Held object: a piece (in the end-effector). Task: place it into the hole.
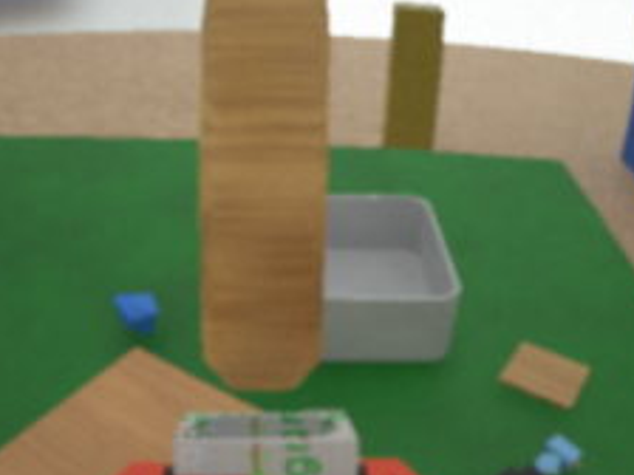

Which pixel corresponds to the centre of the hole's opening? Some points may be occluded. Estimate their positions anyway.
(264, 426)
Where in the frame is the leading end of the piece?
(263, 383)
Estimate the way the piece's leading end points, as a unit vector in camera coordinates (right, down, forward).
[-0.02, 0.98, 0.21]
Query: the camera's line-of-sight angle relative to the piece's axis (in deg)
63 deg
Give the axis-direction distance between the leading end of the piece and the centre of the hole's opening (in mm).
4.3 mm
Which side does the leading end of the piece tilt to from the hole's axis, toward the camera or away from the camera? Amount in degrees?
Away, 13 deg
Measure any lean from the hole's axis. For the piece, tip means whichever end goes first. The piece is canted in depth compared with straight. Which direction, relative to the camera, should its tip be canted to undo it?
Toward the camera
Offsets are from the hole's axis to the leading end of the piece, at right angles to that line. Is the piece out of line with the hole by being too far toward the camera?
No
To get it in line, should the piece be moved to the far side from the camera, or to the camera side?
To the camera side, 4.9 mm.
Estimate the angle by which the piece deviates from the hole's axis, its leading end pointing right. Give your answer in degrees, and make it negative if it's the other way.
0
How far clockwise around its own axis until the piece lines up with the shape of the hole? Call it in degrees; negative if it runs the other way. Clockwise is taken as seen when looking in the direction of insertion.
1
